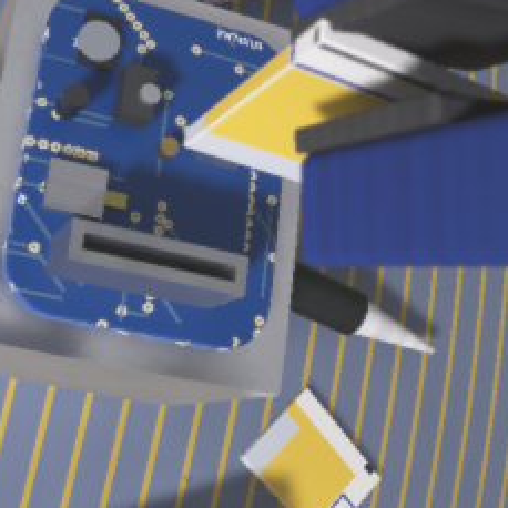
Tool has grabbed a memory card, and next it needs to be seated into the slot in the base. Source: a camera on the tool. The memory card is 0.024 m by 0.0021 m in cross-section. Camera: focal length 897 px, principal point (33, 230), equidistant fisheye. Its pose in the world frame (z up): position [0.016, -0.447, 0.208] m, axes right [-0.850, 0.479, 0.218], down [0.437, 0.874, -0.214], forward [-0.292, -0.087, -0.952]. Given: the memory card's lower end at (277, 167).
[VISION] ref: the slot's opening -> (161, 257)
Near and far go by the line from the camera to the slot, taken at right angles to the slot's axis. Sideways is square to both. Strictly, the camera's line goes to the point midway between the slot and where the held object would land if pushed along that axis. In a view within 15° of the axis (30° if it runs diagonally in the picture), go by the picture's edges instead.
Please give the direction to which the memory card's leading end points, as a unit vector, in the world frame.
[-0.02, -0.02, -1.00]
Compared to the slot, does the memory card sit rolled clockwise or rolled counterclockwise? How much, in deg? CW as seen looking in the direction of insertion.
3 degrees clockwise
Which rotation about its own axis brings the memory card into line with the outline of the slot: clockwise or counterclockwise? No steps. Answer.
Counterclockwise
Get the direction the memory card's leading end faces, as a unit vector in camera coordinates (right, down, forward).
[-0.21, 0.19, 0.96]
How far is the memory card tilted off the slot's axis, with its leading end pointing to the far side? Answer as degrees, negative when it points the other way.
+1
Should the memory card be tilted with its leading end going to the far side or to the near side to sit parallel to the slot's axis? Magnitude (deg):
1 degree to the near side
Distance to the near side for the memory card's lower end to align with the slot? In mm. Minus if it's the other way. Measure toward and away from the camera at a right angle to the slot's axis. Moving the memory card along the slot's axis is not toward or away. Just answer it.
+4.9
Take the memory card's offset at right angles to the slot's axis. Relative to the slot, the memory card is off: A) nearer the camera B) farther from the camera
B
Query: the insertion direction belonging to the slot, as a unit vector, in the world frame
[0.00, 0.00, -1.00]
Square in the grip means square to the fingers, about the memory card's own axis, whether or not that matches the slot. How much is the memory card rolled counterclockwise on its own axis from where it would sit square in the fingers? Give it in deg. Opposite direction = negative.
-14
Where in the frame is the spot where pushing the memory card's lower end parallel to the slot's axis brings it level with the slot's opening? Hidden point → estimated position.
(178, 226)
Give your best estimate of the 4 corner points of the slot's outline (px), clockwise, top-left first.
(84, 232), (236, 266), (234, 282), (81, 249)
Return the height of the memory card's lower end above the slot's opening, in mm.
31.8
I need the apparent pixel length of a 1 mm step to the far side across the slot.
6.2
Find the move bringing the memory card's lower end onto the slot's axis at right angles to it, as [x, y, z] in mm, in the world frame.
[4.9, 2.9, 0.0]
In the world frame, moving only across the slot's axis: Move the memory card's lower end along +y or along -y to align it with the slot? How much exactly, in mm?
2.9 mm +y
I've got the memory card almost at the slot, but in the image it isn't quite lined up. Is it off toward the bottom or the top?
top
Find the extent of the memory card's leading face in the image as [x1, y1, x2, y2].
[182, 129, 362, 202]
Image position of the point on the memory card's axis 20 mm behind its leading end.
(367, 115)
